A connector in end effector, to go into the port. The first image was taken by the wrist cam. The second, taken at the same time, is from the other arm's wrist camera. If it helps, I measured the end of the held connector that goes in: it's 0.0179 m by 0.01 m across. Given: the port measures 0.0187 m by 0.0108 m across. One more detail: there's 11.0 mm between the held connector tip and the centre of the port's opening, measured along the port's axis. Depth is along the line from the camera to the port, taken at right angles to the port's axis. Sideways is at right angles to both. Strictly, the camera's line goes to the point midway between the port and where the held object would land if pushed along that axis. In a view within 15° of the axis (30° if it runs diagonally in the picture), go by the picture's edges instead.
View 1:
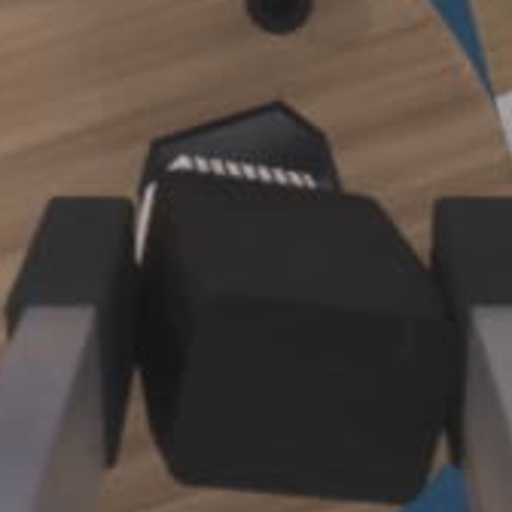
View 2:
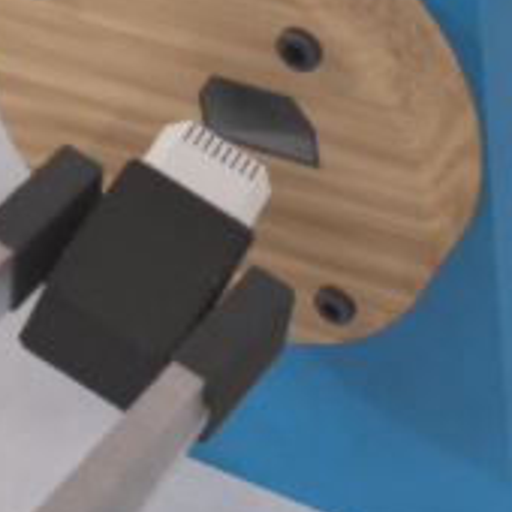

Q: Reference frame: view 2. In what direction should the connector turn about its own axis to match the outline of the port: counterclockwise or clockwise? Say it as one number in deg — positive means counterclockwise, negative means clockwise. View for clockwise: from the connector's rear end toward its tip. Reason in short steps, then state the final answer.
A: Across its tip, its midline runs from [164, 129] to [269, 194]
Matched to the port, that would run from [162, 151] to [272, 173]
So it's rolled about 30° clockwise
Answer: 30
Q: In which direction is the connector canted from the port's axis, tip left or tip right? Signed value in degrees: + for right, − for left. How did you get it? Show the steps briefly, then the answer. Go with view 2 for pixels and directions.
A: Tip at [216, 162]
30 mm back along its center line: [123, 307]
If it were straight, that would be at [96, 298]
The difference has a component of 26.0 px right
At about 7.51 px/mm, that's 26.0 / 7.51 = 3.5 mm
Its rear end leans asin(3.5 / 30) = 7° that way, so its tip points left
Answer: -7
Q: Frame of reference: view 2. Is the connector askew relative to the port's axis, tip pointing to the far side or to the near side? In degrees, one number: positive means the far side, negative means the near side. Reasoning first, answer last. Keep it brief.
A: Tip at [216, 162]
30 mm back along its center line: [123, 307]
If it were straight, that would be at [96, 298]
The difference has a component of 9.6 px to the near side
At about 3.92 px/mm, that's 9.6 / 3.92 = 2.4 mm
Its rear end leans asin(2.4 / 30) = 5° that way, so its tip points to the far side
Answer: 5
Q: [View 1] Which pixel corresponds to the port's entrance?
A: [234, 175]
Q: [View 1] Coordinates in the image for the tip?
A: [234, 213]
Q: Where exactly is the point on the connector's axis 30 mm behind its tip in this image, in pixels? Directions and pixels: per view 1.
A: [292, 348]
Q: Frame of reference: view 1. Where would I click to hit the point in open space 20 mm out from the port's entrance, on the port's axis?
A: [237, 254]
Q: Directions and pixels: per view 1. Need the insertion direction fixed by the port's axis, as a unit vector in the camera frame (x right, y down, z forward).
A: [-0.05, -0.36, 0.93]
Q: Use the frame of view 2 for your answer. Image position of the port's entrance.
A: [256, 118]
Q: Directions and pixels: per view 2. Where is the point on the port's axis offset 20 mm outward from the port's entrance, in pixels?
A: [183, 202]
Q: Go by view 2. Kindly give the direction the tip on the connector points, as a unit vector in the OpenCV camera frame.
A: [0.39, -0.55, 0.74]
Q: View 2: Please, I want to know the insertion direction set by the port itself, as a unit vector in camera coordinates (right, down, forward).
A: [0.52, -0.53, 0.68]
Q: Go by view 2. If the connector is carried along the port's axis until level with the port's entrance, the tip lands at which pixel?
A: [256, 117]
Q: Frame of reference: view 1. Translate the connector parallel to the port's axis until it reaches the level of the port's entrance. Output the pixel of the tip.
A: [233, 172]
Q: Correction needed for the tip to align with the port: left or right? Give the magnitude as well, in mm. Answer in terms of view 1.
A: Right, 0.1 mm
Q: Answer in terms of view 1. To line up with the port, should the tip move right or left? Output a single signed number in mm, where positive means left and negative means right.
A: -0.1
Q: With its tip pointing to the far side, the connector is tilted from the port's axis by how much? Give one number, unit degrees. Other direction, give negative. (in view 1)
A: 2
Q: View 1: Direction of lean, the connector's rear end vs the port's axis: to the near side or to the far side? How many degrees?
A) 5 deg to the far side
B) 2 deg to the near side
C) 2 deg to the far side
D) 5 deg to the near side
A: B
